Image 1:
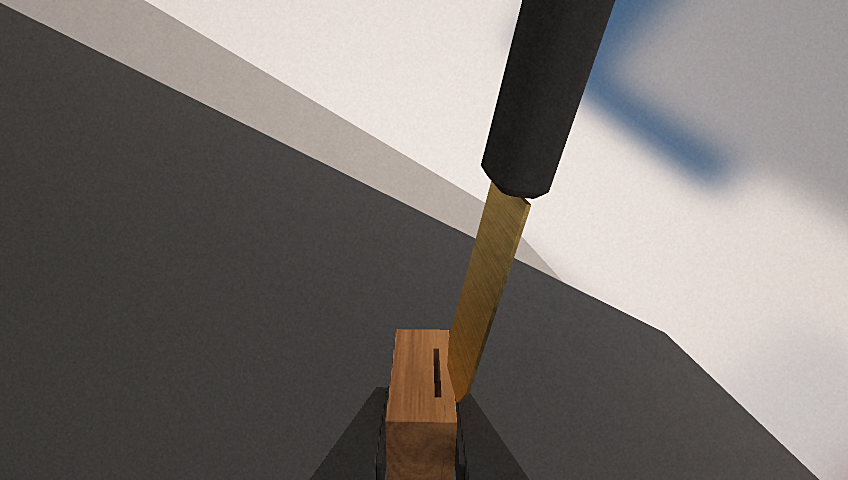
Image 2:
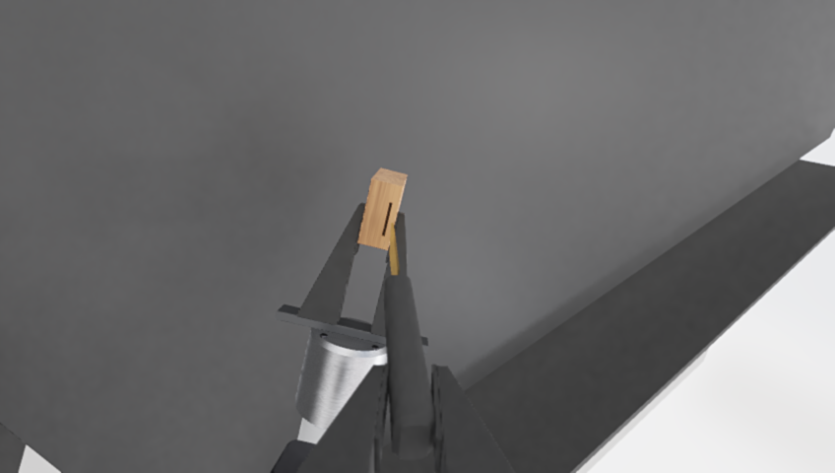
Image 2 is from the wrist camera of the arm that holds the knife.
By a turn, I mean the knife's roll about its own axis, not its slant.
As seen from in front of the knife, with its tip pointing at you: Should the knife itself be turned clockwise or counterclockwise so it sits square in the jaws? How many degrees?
3 deg clockwise
